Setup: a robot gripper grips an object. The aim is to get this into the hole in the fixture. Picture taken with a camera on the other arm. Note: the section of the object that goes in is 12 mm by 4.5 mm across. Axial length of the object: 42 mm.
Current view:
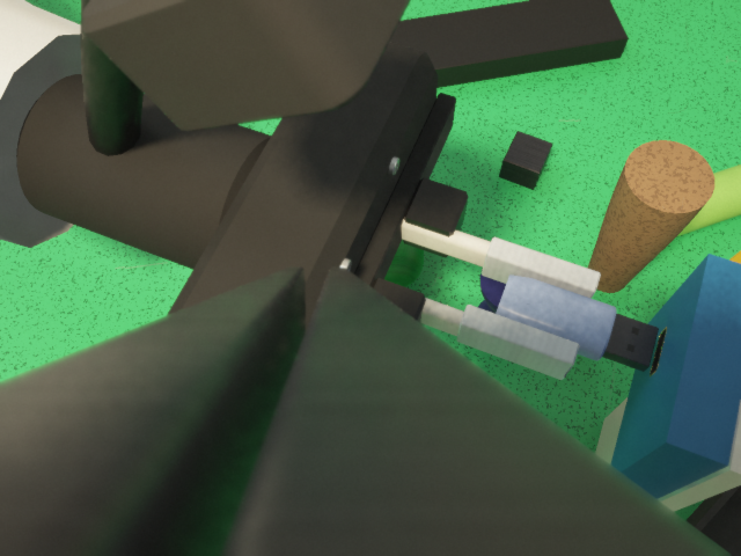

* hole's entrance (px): (658, 351)
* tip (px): (651, 349)
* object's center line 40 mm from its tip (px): (508, 299)
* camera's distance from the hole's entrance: 20.4 cm
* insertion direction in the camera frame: [0.92, 0.33, -0.19]
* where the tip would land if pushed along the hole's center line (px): (658, 352)

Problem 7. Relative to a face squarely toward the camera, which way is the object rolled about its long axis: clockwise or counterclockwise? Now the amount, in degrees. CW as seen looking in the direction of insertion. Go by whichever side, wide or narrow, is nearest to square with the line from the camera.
counterclockwise, 26°
